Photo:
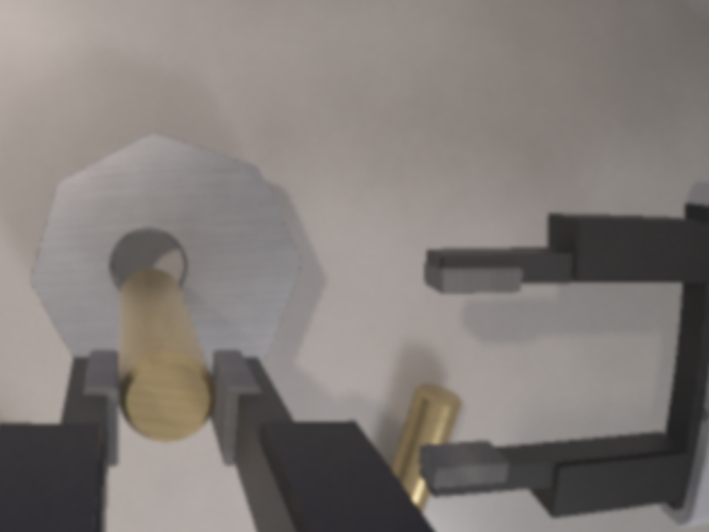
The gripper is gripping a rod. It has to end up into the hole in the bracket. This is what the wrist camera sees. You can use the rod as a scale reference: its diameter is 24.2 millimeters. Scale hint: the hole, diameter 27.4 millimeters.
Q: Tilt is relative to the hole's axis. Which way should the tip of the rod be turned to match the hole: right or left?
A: Right
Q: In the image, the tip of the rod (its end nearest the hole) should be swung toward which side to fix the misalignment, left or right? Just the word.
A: right
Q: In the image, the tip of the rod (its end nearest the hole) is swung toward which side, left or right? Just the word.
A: left
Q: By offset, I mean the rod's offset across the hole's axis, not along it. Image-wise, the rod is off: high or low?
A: Low
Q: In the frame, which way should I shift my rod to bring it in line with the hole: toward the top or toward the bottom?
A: top
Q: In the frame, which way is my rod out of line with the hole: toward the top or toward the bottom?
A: bottom
